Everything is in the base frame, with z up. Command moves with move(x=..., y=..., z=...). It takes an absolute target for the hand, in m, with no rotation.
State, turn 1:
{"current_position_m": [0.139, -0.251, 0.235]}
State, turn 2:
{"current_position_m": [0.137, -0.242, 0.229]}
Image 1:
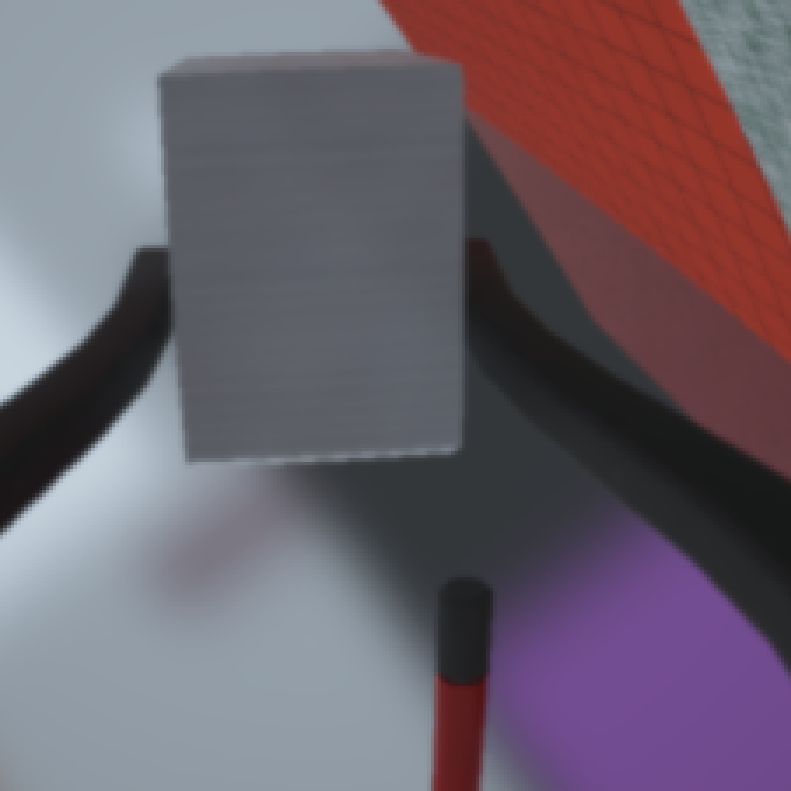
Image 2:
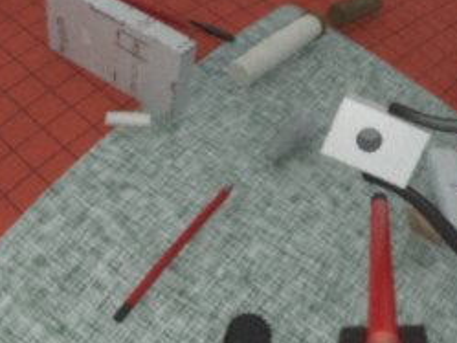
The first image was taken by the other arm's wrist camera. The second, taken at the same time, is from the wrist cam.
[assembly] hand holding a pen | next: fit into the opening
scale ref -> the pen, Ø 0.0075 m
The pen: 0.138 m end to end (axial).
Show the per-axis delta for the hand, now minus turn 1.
[-0.002, 0.009, -0.006]

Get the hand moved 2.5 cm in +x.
move(x=0.162, y=-0.242, z=0.229)
